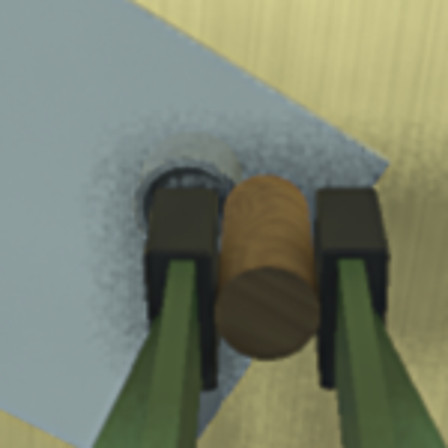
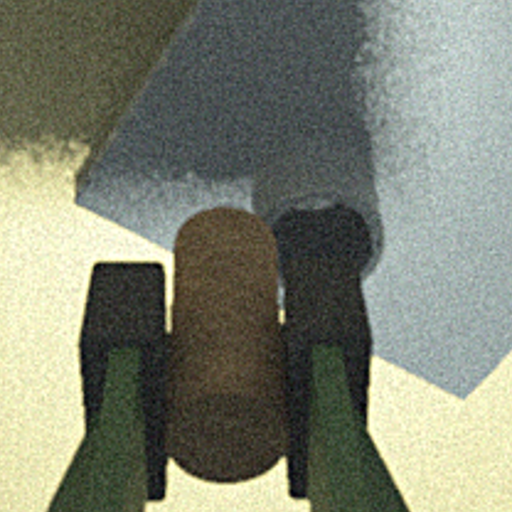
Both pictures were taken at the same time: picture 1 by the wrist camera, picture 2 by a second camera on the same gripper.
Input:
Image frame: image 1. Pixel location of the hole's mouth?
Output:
(187, 208)
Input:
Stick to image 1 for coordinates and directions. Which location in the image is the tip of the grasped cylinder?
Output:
(266, 215)
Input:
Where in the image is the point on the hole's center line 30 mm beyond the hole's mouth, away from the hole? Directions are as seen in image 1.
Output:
(173, 284)
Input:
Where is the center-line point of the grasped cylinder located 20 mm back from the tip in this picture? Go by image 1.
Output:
(266, 263)
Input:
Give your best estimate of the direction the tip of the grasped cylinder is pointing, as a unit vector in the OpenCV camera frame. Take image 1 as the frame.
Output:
[-0.03, -0.41, 0.91]
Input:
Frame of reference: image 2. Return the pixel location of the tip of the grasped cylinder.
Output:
(224, 249)
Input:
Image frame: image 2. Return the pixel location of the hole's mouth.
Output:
(320, 246)
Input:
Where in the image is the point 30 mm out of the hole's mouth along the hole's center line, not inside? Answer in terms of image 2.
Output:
(336, 392)
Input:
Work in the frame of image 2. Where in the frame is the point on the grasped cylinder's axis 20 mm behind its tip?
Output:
(225, 344)
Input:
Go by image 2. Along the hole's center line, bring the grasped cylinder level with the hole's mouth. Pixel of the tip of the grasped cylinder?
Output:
(224, 243)
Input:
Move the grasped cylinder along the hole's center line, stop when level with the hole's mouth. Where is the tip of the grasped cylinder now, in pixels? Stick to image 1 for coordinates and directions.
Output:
(266, 211)
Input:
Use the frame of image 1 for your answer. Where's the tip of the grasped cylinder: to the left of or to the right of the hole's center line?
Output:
right
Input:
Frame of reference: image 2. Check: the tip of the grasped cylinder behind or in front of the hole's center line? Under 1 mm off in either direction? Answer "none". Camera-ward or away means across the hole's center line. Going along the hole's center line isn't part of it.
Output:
in front
